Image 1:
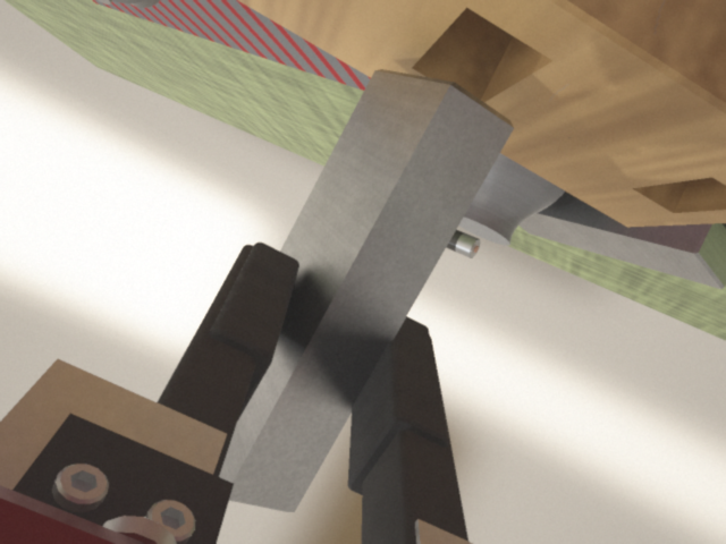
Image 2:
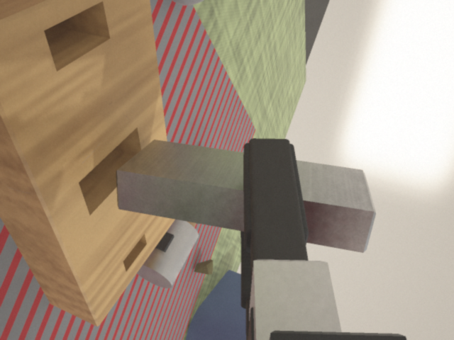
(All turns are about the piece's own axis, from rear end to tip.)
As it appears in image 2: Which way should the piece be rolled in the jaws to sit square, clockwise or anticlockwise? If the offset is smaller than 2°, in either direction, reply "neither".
anticlockwise
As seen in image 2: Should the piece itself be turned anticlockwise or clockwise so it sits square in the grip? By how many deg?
18.5° anticlockwise
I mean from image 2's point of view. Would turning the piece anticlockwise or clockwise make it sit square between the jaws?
anticlockwise
